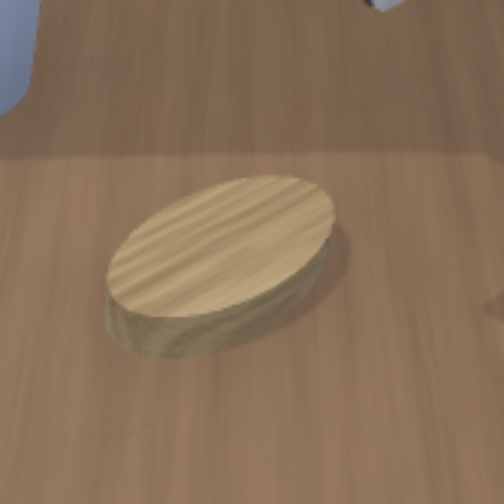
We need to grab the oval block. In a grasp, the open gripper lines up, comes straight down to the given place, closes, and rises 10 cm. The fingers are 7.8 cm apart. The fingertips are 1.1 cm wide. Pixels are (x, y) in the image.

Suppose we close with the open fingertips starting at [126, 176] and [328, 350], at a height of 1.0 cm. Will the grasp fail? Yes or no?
No
